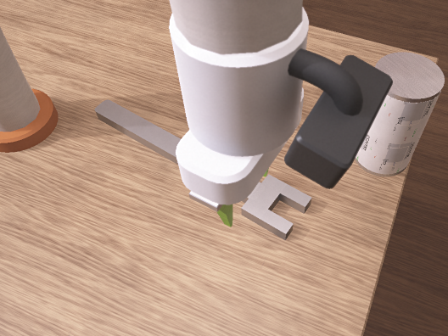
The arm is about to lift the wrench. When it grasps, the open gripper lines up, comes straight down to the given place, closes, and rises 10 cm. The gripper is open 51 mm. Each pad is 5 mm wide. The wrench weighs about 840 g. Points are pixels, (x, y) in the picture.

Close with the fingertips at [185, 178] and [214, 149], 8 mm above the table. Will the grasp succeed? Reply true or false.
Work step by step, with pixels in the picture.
Way in: clear.
The fingers overlap it by 6 mm from their tips.
Width at the pads: 23 mm
Once gripped, the pads press on it head-on.
Weight: about 840 g
Center of mass: [200, 163], 0 mm horizontally from the middle of where it's gripped
The pads can hold that.
Answer: true
